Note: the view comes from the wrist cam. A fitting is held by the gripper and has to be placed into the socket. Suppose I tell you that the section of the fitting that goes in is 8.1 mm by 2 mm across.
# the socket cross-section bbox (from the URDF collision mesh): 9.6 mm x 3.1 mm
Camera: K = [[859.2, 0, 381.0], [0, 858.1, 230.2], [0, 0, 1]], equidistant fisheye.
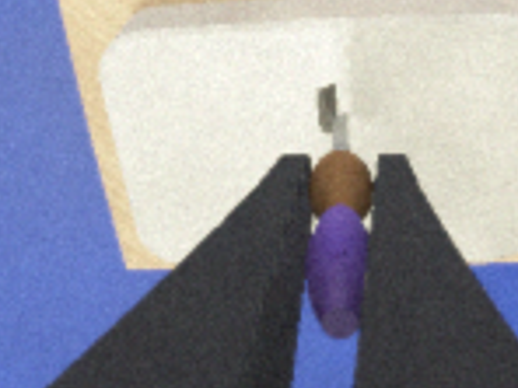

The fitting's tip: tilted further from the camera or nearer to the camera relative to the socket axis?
Nearer

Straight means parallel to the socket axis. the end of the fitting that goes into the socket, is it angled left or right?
left

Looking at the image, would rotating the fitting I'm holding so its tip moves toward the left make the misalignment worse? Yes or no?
Yes
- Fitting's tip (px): (341, 129)
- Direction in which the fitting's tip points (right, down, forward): [-0.03, -0.64, 0.76]
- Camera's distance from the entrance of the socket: 13.1 cm
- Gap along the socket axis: 5 mm
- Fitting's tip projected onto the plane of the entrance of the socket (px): (344, 114)
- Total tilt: 5°
